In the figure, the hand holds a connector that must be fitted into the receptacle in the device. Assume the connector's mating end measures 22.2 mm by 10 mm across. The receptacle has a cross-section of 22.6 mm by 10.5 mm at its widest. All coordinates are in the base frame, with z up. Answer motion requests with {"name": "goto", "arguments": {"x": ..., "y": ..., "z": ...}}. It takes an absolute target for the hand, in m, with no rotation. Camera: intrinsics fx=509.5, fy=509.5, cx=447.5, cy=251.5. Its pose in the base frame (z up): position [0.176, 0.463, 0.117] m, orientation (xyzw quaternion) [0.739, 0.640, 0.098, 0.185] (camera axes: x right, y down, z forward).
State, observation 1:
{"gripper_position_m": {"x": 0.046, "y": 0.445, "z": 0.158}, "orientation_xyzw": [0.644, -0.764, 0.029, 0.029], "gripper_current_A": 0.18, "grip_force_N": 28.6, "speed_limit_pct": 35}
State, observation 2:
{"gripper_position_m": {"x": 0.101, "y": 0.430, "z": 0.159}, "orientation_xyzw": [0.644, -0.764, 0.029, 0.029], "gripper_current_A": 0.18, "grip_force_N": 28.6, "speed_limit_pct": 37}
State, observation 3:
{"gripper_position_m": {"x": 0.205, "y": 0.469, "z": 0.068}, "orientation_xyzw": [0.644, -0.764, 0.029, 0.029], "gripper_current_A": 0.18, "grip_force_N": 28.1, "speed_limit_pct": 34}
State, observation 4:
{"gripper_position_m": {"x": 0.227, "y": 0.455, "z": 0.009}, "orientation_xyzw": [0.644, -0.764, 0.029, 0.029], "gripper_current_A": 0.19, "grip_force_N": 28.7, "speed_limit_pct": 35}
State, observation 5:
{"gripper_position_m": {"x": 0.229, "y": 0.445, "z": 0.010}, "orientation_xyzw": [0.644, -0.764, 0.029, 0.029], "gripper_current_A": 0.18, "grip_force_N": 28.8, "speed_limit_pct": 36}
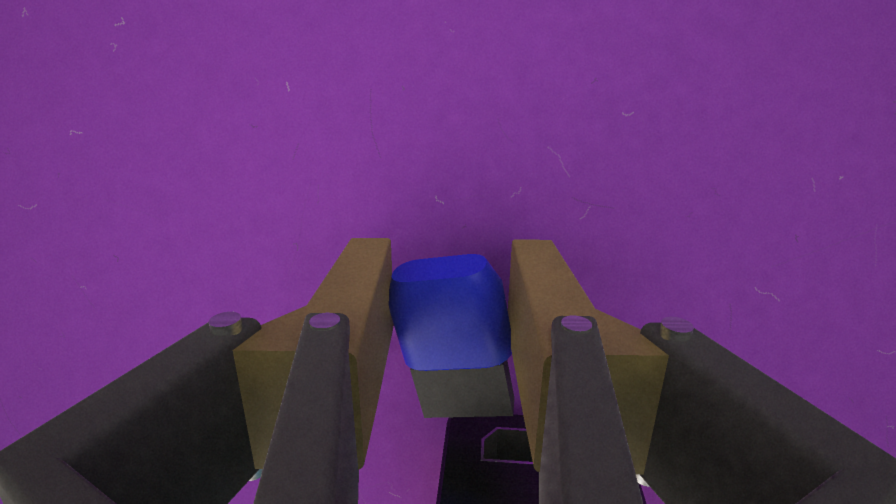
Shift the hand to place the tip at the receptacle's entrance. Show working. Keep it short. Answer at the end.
Now at {"x": 0.229, "y": 0.445, "z": 0.010}
Move by {"x": 0.013, "y": 0.013, "z": 0.003}
x: 0.229 + 0.013 = 0.242
y: 0.445 + 0.013 = 0.458
z: 0.010 + 0.003 = 0.013
Answer: {"name": "goto", "arguments": {"x": 0.242, "y": 0.458, "z": 0.013}}

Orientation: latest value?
[0.644, -0.764, 0.029, 0.029]

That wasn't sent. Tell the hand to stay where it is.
{"name": "goto", "arguments": {"x": 0.229, "y": 0.445, "z": 0.010}}

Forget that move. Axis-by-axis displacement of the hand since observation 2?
{"x": 0.128, "y": 0.015, "z": -0.149}
